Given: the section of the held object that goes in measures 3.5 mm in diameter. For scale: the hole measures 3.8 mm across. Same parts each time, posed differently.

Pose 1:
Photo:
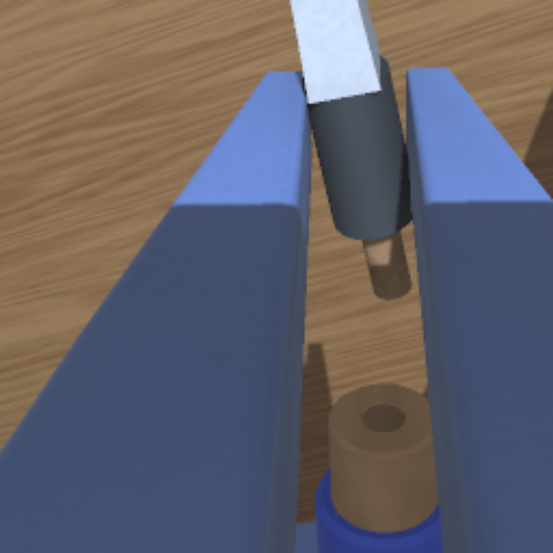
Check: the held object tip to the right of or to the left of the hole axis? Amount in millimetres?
1 mm right

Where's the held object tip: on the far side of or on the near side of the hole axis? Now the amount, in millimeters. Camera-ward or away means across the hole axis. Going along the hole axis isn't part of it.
4 mm to the far side

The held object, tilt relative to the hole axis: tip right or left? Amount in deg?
10° right
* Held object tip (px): [393, 289]
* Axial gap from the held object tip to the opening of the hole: 11 mm

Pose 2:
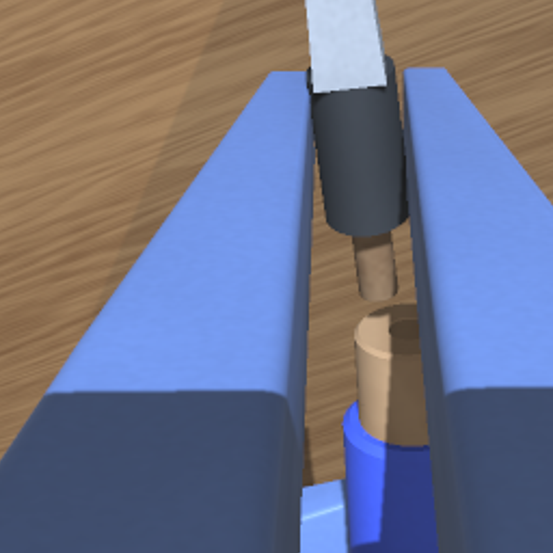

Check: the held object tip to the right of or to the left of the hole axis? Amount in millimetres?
3 mm left

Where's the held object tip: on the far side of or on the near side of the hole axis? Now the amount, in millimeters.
1 mm to the near side

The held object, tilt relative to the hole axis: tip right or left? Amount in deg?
4° right
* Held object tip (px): [379, 292]
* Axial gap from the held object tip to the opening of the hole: 4 mm

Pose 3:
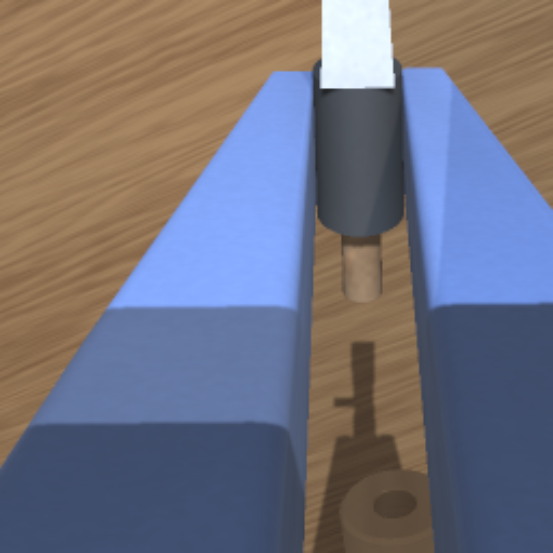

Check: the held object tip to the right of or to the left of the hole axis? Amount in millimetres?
0 mm

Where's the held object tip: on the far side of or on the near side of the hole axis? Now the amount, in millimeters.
7 mm to the far side

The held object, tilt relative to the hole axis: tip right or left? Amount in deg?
6° left
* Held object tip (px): [362, 293]
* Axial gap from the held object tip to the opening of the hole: 17 mm

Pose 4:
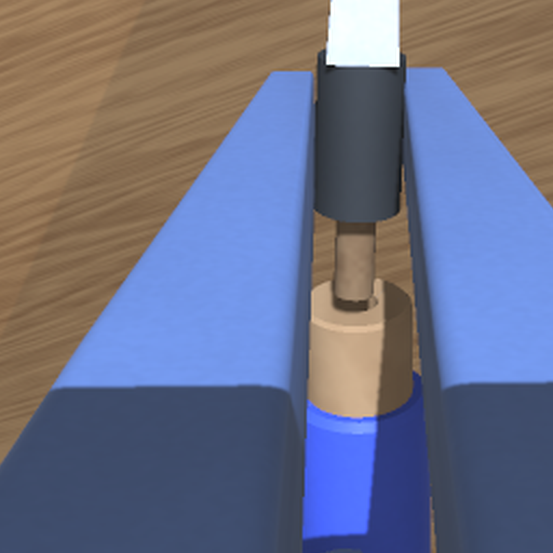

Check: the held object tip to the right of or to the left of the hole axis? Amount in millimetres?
0 mm

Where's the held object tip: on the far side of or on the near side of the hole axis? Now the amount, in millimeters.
4 mm to the near side

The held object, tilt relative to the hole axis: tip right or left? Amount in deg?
3° left
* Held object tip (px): [353, 294]
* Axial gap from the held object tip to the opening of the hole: 3 mm

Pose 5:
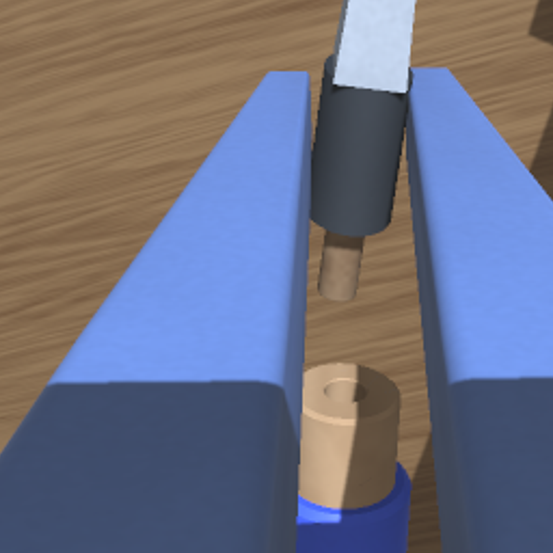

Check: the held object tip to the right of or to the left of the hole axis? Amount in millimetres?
1 mm left

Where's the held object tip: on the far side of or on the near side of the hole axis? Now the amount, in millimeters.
1 mm to the far side

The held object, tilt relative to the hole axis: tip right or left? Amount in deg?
5° left
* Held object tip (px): [336, 292]
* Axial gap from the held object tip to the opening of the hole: 9 mm

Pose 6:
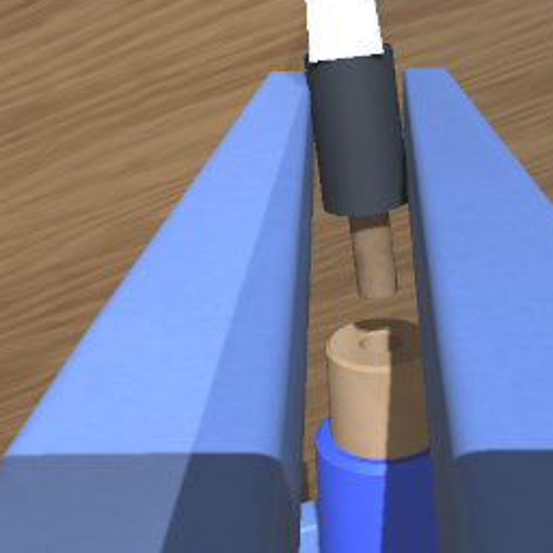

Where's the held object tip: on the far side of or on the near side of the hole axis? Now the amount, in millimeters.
4 mm to the near side

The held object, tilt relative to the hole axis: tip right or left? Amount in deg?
5° right
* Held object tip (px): [378, 292]
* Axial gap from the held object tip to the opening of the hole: 7 mm

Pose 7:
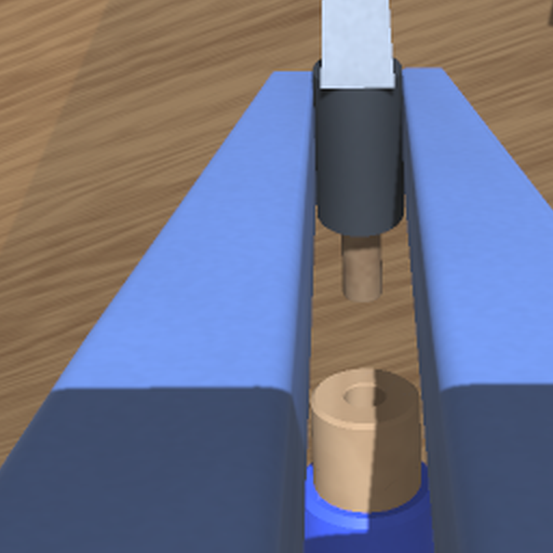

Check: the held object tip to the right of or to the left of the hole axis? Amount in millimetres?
0 mm

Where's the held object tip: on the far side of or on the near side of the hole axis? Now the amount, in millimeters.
0 mm

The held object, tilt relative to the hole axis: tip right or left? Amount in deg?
0°
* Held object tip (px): [362, 293]
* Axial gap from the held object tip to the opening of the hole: 10 mm

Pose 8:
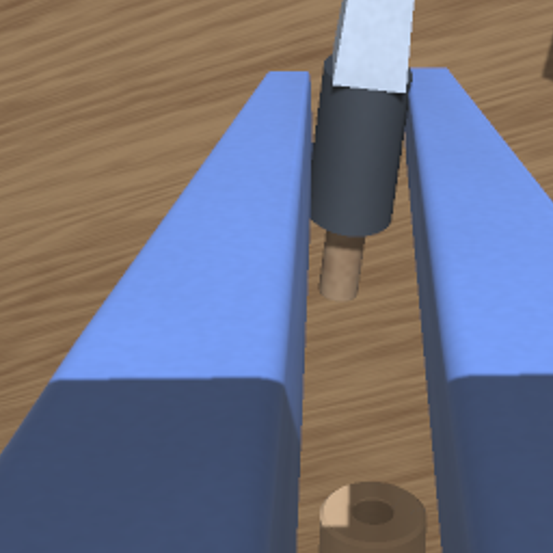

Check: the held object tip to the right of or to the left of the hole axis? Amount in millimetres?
4 mm left

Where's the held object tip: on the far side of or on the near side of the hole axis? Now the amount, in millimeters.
0 mm

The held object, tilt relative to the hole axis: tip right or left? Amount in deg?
6° left
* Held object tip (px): [337, 292]
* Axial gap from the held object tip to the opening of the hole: 23 mm
